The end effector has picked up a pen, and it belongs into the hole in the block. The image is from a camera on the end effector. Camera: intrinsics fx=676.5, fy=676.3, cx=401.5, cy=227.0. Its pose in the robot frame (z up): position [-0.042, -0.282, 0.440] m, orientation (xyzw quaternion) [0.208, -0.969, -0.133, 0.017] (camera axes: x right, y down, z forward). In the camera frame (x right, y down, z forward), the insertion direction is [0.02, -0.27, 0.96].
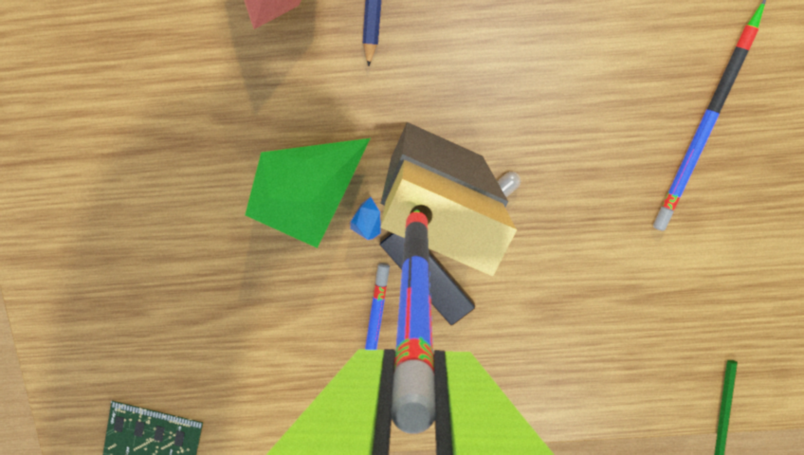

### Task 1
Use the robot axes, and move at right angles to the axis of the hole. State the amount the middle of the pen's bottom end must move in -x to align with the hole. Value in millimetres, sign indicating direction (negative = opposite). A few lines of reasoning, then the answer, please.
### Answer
Move right ≈ 1.6 mm, along [-0.91, -0.41, 0.00]
Move down in the image ≈ 2.4 mm, along [-0.41, 0.91, 0.00]
x: 1.6 × -0.91 + 2.4 × -0.41 = -2.4 mm
Answer: 2.4
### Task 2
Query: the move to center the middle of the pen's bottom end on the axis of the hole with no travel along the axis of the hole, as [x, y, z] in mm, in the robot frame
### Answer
[-2.4, 1.5, 0.0]
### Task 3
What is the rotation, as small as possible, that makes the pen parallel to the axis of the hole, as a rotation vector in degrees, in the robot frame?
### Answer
[0, 0, 0]
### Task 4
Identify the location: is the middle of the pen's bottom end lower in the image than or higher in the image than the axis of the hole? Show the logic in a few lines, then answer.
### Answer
Leading end at [416, 210], hole at [421, 215]
Gap along the axis ≈ 1.5 mm
Pushed straight in, it lands at [416, 209]
Its miss has a component of 6.2 px up in the image
Scale that way ≈ 2.59 px/mm
Offset = 6.2 / 2.59 = 2.4 mm
Answer: higher
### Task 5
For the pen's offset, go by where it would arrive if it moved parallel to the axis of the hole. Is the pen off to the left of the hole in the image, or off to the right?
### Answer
It's off to the left.
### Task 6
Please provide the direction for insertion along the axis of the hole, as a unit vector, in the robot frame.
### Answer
[0.00, 0.00, -1.00]
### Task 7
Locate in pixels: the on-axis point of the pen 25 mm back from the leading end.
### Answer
[416, 228]
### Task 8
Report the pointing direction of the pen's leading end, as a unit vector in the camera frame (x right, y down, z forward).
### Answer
[0.03, -0.26, 0.96]
